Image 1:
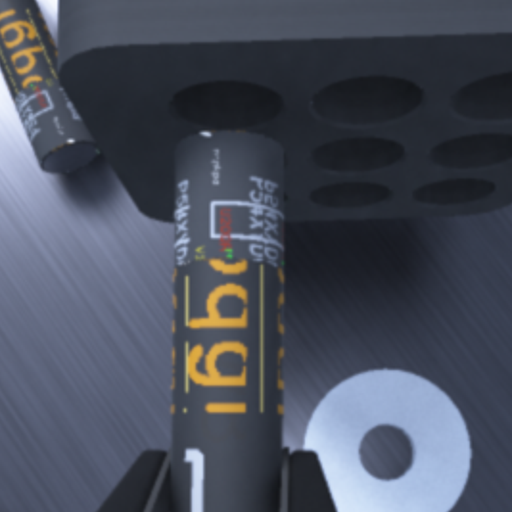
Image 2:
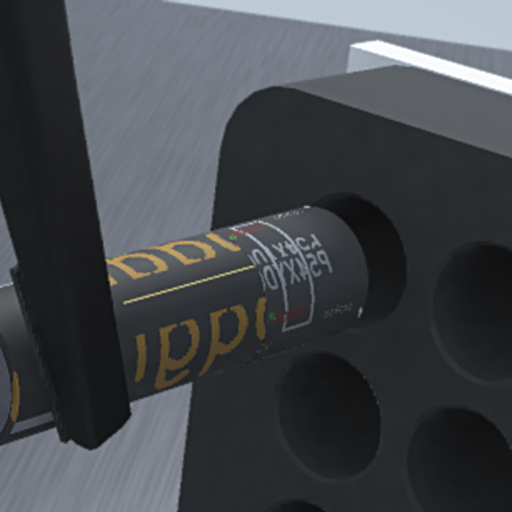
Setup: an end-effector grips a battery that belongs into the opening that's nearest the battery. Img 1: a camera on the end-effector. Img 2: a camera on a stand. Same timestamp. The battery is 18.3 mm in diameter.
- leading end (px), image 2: (318, 271)
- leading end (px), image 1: (230, 149)
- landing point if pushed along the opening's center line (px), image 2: (350, 262)

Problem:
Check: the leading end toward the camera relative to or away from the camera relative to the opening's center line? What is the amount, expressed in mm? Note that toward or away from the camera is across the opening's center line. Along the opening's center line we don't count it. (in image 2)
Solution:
toward, 0.3 mm

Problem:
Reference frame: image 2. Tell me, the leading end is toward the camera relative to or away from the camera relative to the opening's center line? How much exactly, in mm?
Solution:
toward, 0.3 mm
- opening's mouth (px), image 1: (228, 108)
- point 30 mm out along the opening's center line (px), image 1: (231, 279)
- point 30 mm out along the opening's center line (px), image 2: (211, 302)
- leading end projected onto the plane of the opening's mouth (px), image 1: (229, 108)
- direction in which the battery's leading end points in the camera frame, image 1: [0.00, -0.99, 0.10]
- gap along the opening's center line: 7.4 mm
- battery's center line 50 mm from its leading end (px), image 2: (57, 348)
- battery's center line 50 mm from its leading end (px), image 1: (227, 443)

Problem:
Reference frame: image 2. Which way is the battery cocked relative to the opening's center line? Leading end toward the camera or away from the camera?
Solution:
toward
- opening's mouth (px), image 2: (349, 263)

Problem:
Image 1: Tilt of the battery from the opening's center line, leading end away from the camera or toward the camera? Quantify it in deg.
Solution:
toward, 2°

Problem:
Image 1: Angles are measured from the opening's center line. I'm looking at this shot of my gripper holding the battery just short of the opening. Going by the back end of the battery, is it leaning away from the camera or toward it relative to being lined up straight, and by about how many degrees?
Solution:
Away from the camera, 2°
